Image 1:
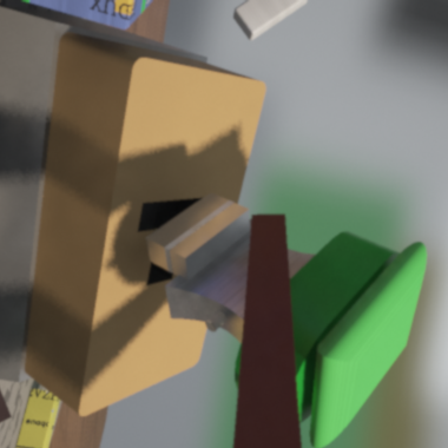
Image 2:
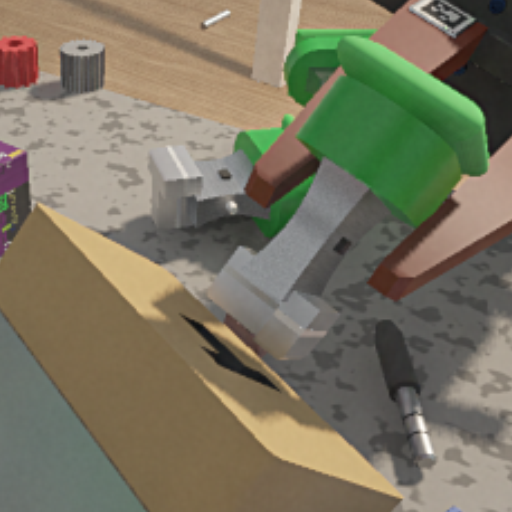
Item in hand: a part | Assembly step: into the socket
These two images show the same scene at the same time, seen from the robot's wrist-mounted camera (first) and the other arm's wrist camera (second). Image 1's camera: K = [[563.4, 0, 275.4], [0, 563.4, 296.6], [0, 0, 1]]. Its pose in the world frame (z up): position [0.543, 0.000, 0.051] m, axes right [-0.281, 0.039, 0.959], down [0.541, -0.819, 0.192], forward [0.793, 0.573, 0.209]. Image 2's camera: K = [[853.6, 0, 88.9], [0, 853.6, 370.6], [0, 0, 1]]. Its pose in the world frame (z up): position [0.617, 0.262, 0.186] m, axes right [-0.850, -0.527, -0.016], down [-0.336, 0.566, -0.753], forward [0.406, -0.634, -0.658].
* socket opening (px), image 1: (167, 242)
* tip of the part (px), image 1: (182, 250)
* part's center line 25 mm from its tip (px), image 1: (251, 284)
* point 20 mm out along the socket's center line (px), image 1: (218, 269)
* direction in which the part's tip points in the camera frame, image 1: [-0.81, -0.41, 0.41]
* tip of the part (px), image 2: (250, 327)
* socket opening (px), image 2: (220, 348)
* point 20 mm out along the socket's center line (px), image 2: (271, 282)
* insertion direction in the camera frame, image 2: [-0.56, 0.78, 0.28]
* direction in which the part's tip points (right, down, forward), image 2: [-0.56, 0.77, 0.30]
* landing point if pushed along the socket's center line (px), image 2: (229, 354)
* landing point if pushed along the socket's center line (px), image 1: (162, 239)
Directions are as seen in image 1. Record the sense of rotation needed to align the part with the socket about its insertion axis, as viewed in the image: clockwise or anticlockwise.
clockwise
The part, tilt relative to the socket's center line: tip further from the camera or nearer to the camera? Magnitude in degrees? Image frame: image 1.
0°
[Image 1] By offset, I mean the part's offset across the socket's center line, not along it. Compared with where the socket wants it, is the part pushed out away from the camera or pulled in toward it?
Pulled in
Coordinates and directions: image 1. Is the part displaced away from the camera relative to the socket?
No
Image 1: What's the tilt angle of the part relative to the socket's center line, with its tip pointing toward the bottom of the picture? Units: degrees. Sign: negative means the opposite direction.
1
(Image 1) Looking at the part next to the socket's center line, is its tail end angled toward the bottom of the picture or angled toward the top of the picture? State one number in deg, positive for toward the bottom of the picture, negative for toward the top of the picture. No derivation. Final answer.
-1
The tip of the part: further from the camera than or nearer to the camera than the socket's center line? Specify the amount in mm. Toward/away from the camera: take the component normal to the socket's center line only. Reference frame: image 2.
further, 1.3 mm
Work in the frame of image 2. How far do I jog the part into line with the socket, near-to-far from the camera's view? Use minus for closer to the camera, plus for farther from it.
-1.3 mm
